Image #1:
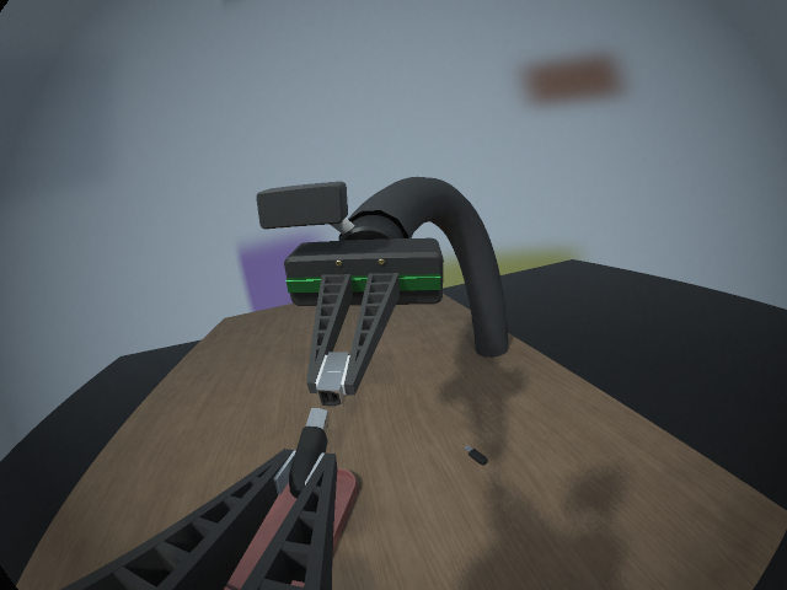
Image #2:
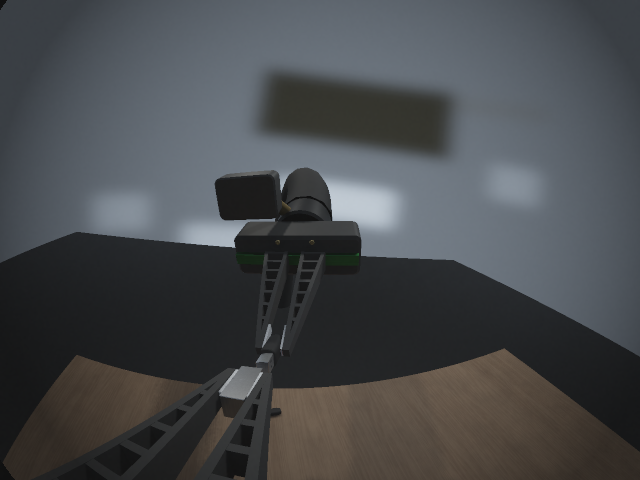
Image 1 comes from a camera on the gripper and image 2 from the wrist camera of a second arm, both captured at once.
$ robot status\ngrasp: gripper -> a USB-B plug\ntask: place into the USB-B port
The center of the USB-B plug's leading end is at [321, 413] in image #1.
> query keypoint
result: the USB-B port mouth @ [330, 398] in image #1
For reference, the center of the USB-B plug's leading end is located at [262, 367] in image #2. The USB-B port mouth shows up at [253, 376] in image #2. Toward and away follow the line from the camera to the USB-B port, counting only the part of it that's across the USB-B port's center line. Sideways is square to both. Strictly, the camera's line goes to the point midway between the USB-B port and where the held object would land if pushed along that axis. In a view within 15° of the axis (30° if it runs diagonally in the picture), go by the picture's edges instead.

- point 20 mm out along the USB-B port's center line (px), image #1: [321, 431]
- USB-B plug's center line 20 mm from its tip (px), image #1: [311, 449]
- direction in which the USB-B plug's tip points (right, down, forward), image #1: [0.00, -0.45, 0.89]
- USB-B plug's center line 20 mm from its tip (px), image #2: [270, 353]
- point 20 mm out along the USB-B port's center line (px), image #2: [263, 360]
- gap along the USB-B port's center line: 10.2 mm
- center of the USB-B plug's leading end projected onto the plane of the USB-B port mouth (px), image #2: [257, 376]
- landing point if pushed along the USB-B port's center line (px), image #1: [325, 397]

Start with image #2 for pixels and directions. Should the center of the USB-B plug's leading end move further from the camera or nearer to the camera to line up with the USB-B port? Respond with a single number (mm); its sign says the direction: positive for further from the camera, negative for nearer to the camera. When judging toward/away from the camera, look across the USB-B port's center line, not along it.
1.5

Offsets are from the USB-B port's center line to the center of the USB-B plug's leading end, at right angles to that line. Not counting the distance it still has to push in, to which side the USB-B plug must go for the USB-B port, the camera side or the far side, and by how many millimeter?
To the far side, 1.5 mm.
